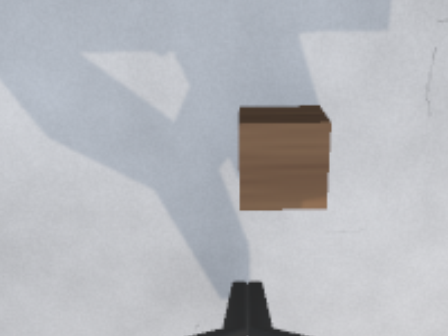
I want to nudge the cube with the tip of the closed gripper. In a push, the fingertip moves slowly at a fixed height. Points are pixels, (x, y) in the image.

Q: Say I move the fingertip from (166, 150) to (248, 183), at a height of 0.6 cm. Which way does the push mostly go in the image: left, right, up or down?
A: right

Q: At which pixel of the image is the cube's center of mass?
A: (281, 156)

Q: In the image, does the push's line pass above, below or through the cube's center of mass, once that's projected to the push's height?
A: Below it

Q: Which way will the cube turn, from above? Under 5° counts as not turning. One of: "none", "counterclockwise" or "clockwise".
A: counterclockwise
